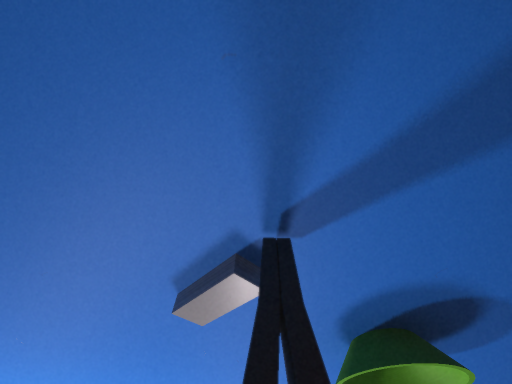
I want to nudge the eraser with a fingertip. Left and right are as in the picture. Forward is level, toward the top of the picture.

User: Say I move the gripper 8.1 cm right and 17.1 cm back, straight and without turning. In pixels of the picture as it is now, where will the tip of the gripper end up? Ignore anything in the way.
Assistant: (353, 372)

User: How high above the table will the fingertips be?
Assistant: 0.8 cm

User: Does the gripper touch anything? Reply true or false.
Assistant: true
